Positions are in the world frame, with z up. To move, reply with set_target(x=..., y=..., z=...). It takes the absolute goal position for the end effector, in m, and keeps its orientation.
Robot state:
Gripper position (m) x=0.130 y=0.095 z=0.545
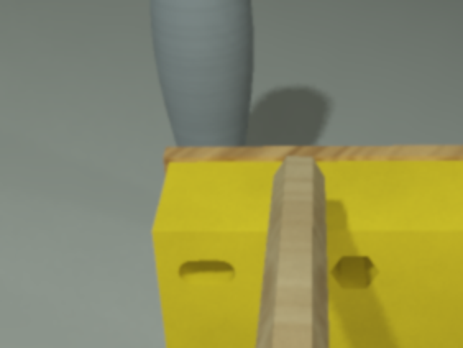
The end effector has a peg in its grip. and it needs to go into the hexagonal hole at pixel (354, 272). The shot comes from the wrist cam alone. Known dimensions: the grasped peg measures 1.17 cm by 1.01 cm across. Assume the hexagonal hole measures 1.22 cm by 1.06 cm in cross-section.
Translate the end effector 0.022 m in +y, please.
set_target(x=0.130, y=0.117, z=0.545)
